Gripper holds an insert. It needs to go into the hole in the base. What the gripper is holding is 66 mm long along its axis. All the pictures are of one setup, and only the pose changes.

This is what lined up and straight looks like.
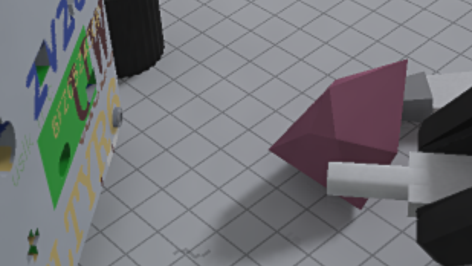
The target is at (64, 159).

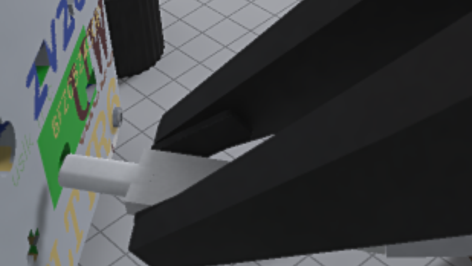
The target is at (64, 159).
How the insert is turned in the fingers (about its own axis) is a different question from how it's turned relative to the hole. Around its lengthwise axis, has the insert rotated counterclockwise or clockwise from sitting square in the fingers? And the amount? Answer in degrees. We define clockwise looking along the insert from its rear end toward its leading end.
clockwise, 1 degree
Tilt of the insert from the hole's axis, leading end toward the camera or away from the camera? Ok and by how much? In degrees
away, 4 degrees
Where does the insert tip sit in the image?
(64, 170)
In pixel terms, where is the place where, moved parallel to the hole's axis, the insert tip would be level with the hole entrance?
(47, 168)

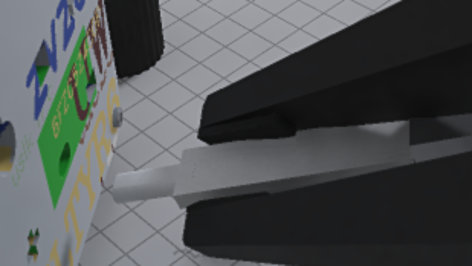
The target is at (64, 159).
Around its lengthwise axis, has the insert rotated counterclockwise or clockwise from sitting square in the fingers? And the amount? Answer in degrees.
clockwise, 22 degrees
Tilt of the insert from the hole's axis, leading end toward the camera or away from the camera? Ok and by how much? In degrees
away, 12 degrees
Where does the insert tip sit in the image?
(117, 189)
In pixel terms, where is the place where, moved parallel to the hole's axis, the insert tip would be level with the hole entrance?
(73, 185)

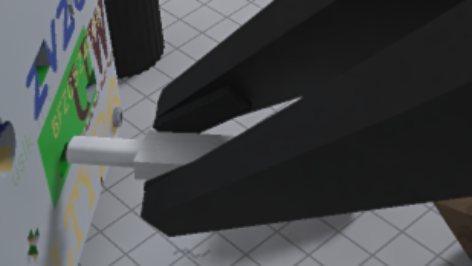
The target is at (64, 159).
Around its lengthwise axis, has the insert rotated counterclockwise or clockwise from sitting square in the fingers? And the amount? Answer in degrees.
clockwise, 25 degrees
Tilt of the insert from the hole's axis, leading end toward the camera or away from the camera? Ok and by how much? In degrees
0 degrees
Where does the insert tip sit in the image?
(71, 149)
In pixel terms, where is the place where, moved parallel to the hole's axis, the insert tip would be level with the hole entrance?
(62, 148)

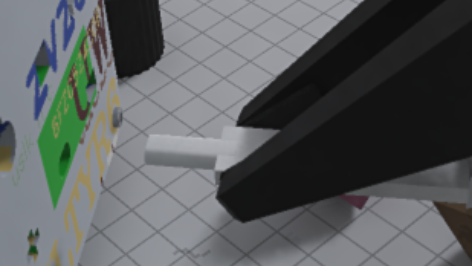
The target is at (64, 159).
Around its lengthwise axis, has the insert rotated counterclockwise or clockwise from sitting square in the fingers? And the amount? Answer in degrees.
counterclockwise, 9 degrees
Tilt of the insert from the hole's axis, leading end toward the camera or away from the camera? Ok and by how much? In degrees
toward, 1 degree
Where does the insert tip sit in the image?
(147, 149)
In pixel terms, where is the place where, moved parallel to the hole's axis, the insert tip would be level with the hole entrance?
(69, 144)

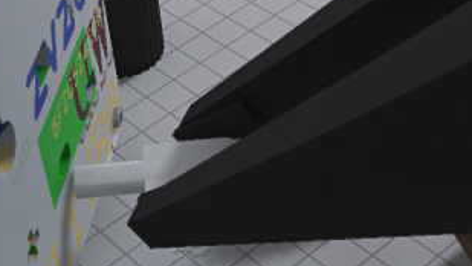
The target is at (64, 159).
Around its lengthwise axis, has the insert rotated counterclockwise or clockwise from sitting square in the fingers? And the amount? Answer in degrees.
counterclockwise, 13 degrees
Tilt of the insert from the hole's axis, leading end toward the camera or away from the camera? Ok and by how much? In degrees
toward, 10 degrees
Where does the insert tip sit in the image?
(75, 182)
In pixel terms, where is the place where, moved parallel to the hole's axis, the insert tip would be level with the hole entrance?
(69, 182)

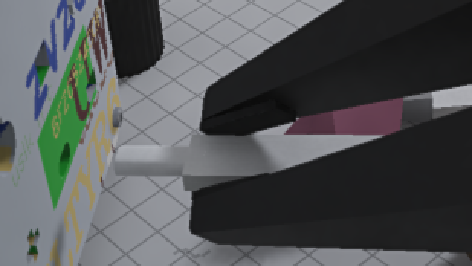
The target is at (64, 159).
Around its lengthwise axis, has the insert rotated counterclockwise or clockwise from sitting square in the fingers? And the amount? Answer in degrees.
clockwise, 29 degrees
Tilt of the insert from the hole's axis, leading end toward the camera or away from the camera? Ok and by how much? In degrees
away, 1 degree
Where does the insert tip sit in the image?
(118, 161)
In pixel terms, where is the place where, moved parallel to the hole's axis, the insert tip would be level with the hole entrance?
(67, 157)

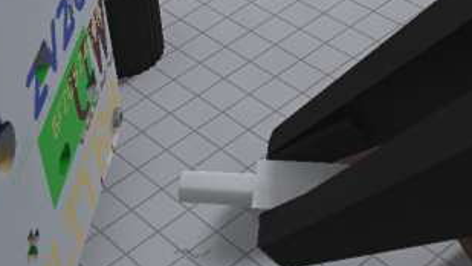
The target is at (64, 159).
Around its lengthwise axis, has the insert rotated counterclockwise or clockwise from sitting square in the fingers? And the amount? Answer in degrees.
0 degrees
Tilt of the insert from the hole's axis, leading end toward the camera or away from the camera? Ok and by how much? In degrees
toward, 2 degrees
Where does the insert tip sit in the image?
(180, 186)
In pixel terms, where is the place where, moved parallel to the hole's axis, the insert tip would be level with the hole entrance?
(65, 177)
